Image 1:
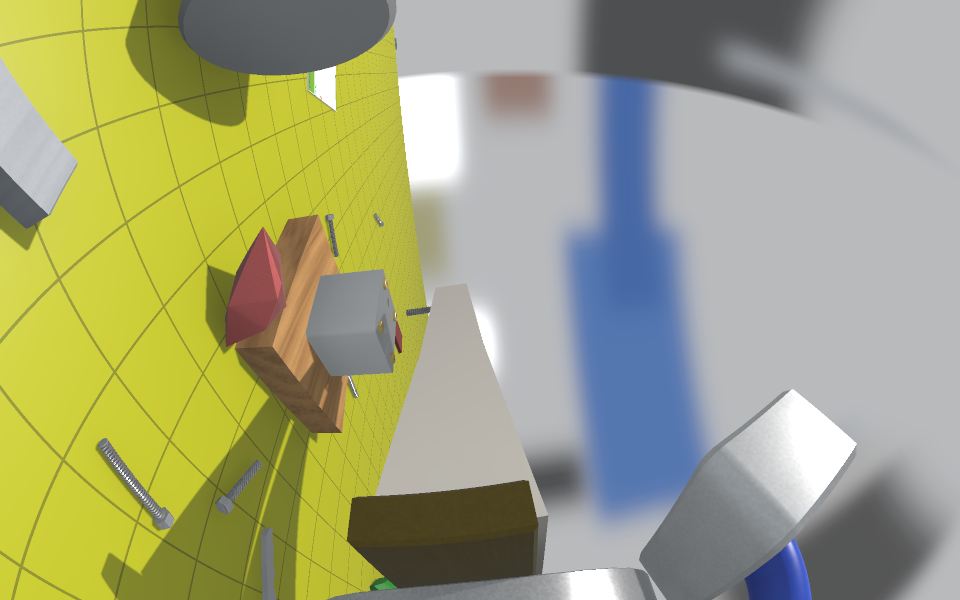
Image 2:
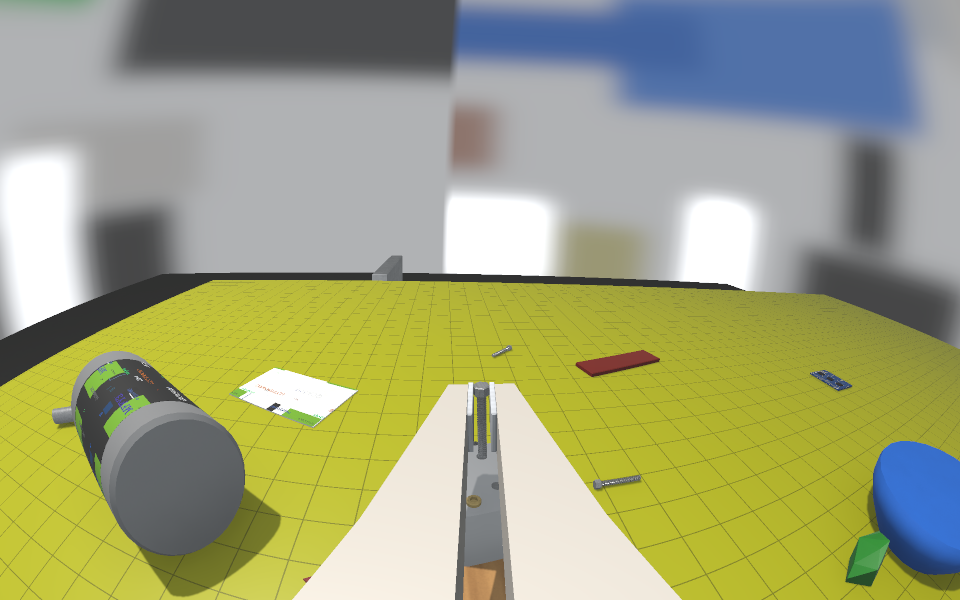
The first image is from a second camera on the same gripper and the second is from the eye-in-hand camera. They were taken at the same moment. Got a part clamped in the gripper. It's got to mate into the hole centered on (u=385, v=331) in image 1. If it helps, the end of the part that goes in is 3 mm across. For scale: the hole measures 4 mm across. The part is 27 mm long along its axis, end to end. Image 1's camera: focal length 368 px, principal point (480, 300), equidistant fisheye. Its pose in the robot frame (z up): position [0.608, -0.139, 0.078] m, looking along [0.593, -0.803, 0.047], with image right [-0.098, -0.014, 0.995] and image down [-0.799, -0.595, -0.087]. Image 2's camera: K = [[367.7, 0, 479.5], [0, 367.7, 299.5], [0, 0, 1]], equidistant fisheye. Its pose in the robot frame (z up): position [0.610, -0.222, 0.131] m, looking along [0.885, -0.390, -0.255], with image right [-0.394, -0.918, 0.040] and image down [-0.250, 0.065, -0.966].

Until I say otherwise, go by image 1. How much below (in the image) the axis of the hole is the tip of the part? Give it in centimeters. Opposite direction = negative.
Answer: -0.69
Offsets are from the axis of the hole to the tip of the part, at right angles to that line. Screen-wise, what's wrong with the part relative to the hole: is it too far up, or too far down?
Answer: It's too far up on the screen.
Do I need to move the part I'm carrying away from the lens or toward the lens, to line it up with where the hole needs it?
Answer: I need to move it toward the lens.
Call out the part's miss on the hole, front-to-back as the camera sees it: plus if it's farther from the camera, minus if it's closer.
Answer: +1.1 mm
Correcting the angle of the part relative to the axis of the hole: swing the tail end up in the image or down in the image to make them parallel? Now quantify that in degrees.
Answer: down, 3°
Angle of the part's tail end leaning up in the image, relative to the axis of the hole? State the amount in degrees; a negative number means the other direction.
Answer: 3
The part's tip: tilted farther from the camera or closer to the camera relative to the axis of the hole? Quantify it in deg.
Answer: farther, 1°
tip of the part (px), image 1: (406, 313)
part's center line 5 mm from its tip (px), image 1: (418, 311)
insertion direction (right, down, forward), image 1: [-1.00, 0.09, -0.05]
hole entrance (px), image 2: (497, 485)
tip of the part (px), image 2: (482, 455)
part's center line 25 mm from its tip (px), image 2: (481, 389)
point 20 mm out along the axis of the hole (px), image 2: (501, 438)
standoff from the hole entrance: 0.94 cm
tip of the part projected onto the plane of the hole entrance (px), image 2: (481, 476)
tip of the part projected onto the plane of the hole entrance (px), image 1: (384, 314)
